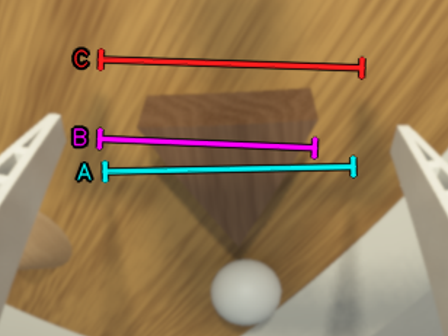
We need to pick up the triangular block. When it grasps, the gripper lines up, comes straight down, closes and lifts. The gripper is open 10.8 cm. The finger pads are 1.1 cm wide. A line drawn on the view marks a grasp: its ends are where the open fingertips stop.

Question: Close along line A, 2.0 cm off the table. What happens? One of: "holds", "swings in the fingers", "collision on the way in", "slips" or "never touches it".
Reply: holds
